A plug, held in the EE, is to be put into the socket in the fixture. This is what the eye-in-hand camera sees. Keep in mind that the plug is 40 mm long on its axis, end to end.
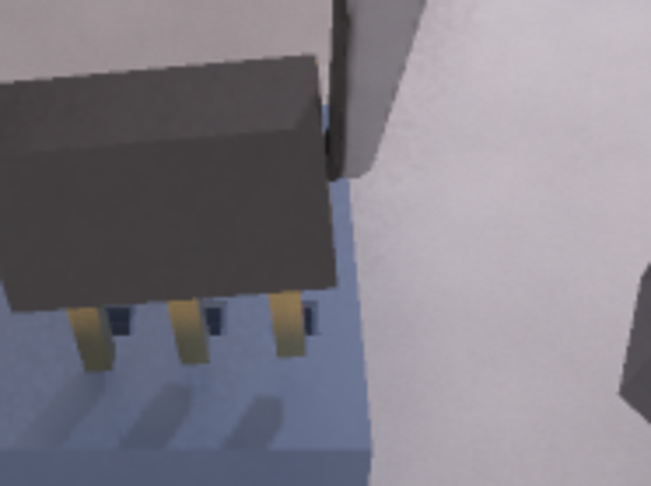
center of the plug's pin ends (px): (195, 353)
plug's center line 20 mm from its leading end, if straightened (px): (191, 240)
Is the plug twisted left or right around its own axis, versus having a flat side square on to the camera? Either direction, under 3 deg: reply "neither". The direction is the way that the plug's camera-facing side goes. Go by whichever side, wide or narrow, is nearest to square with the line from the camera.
left
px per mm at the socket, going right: 7.6
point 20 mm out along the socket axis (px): (199, 208)
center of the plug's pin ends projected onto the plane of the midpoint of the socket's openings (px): (196, 369)
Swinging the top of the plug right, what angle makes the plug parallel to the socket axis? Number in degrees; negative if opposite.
6
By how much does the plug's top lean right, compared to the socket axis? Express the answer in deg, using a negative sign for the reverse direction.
-6
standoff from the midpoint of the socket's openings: 3 mm
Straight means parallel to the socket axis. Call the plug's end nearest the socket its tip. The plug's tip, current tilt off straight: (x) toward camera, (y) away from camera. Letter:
x
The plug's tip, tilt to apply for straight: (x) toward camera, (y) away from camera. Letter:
y
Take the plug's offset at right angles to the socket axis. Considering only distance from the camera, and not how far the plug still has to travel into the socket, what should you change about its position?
Move it farther from the camera
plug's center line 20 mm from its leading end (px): (171, 238)
